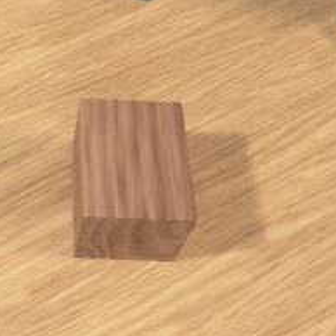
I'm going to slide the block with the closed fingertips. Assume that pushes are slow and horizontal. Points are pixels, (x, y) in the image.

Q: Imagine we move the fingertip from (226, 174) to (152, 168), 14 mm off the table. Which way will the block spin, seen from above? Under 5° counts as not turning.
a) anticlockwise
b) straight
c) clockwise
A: a
